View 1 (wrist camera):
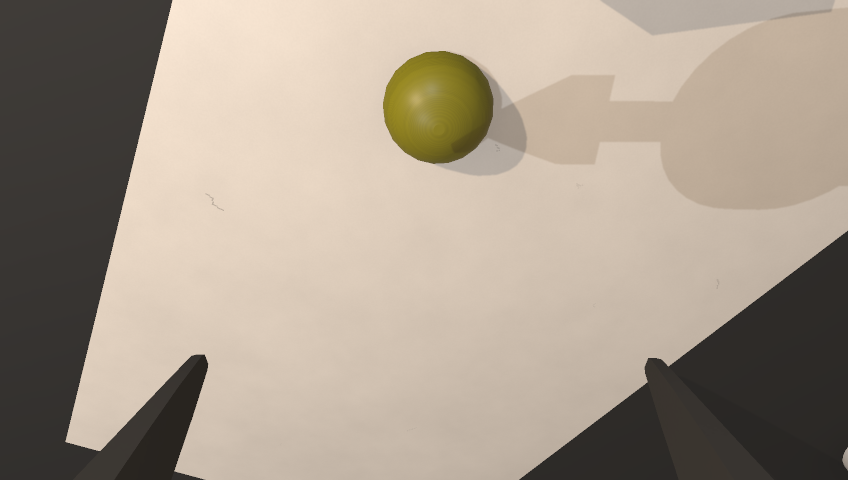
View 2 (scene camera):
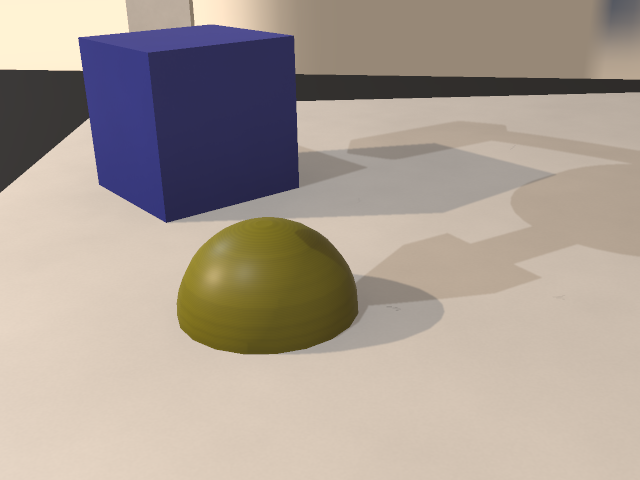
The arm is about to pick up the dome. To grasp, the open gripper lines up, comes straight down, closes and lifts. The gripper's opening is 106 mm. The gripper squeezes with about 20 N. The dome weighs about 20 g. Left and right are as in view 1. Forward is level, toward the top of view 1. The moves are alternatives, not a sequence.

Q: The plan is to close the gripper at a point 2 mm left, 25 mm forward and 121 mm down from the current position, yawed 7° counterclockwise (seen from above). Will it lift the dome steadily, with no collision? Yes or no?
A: No

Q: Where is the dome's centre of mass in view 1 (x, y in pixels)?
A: [438, 115]

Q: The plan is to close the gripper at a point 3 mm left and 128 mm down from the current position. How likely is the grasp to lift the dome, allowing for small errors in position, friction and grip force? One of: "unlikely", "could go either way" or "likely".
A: unlikely

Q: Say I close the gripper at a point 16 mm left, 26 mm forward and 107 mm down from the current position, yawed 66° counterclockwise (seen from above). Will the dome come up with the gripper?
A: No

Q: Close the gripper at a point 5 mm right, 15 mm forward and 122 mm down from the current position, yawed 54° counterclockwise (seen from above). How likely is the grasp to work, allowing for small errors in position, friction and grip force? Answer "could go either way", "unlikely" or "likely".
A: could go either way

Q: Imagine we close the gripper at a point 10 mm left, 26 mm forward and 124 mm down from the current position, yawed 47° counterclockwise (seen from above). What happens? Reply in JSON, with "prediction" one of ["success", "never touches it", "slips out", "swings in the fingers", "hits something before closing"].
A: {"prediction": "slips out"}

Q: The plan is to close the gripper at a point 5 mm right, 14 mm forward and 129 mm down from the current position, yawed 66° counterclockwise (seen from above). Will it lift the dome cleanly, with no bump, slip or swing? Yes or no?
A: Yes
